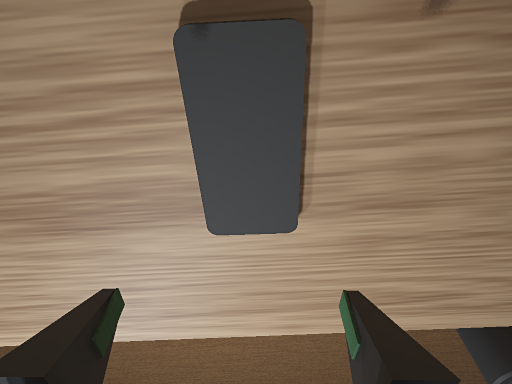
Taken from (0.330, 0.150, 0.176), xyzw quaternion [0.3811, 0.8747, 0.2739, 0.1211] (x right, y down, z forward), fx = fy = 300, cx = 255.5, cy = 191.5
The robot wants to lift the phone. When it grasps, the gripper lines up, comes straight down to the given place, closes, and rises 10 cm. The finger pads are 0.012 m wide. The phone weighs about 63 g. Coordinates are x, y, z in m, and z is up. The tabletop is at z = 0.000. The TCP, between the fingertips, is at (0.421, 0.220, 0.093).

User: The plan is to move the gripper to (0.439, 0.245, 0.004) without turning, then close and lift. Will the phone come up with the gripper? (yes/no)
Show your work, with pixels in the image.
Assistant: Open fingertips: (185, 218) and (315, 220)
Their height above the table: 0.004 m
Way in: clear.
The fingers overlap it by 0.004 m from their tips.
Width at the pads: 0.067 m
Once gripped, the pads press on it head-on.
Weight: about 63 g
Center of mass: (247, 148), 0.059 m horizontally from the middle of where it's gripped
The pads can hold that.
Answer: yes

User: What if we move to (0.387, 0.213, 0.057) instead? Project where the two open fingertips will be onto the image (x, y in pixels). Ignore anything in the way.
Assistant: (172, 195) and (372, 197)

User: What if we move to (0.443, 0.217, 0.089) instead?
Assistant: (98, 307) and (299, 308)

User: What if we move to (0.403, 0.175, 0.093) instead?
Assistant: (34, 219) and (303, 222)
